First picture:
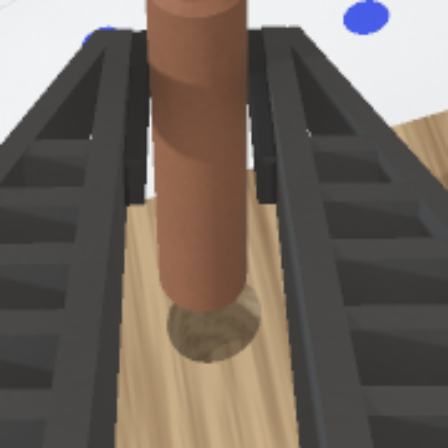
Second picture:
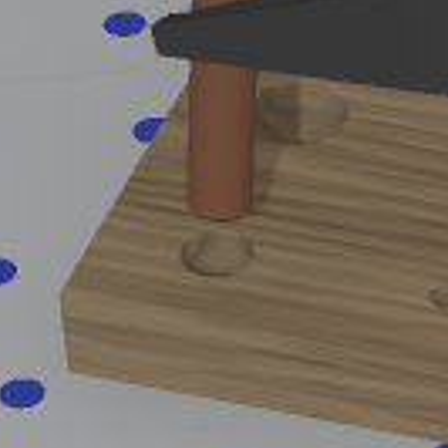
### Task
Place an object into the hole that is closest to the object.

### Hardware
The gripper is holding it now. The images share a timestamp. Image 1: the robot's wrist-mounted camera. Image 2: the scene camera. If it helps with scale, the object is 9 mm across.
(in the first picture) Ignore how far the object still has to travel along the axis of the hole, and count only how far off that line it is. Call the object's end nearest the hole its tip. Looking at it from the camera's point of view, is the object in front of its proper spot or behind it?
front
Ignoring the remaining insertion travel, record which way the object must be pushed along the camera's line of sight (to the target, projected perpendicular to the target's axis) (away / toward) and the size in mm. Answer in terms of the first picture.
Away, 1 mm
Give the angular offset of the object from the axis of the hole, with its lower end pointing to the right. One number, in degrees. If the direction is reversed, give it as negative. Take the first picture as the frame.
-12.9
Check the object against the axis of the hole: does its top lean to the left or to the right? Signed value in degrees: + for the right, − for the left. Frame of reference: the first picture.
12.9
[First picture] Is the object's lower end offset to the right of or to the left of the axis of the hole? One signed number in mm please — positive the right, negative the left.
0
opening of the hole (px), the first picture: (214, 317)
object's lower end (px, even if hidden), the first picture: (203, 278)
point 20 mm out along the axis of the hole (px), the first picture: (164, 195)
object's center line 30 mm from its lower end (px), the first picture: (197, 66)
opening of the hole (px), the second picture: (217, 254)
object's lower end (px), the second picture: (219, 210)
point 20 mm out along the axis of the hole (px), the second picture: (207, 136)
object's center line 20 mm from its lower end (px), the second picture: (223, 75)
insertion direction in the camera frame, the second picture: [-0.03, 0.72, 0.70]
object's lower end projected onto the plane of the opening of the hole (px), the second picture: (223, 252)
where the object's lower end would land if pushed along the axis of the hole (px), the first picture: (220, 321)
